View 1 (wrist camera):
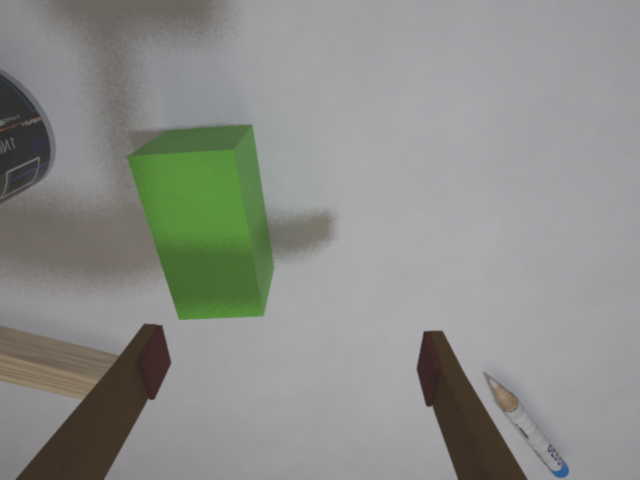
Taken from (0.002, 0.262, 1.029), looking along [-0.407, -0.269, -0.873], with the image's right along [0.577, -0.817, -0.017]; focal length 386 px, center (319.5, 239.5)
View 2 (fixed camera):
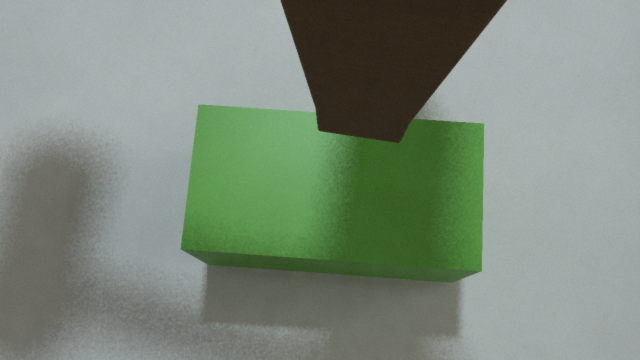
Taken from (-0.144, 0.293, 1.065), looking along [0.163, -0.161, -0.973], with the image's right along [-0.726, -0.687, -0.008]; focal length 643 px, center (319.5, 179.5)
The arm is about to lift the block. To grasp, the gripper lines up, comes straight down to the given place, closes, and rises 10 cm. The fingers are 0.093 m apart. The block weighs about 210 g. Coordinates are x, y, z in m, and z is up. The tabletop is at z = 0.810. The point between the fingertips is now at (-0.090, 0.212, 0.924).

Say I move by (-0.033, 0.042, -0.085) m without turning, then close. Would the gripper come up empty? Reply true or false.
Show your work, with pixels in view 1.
Open fingertips: (129, 238) and (293, 241)
Their height above the table: 0.029 m
Way in: clear.
The fingers overlap it by 0.020 m from their tips.
Width at the pads: 0.049 m
Once gripped, the pads press on it head-on.
Weight: about 210 g
Center of mass: (215, 223), 0.009 m horizontally from the middle of where it's gripped
The pads can hold that.
Answer: false

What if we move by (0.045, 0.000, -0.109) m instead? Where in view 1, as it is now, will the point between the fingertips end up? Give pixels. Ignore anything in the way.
(351, 160)

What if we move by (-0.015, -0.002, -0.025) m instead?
(282, 327)

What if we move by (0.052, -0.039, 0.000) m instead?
(470, 305)

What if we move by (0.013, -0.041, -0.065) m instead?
(380, 275)

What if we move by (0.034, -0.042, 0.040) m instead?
(480, 447)

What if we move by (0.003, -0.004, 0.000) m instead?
(306, 345)

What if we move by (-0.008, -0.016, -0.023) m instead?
(317, 336)

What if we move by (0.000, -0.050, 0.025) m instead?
(407, 461)
